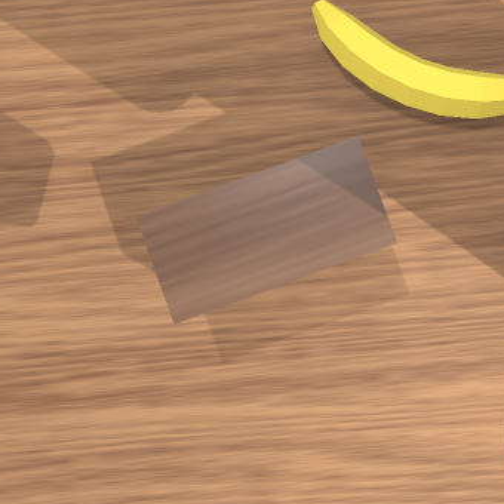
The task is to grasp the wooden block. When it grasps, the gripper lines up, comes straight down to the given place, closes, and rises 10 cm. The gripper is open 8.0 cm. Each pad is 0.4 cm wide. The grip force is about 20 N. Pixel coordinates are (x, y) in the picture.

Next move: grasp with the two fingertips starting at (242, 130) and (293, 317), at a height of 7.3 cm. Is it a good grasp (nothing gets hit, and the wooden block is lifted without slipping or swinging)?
No.
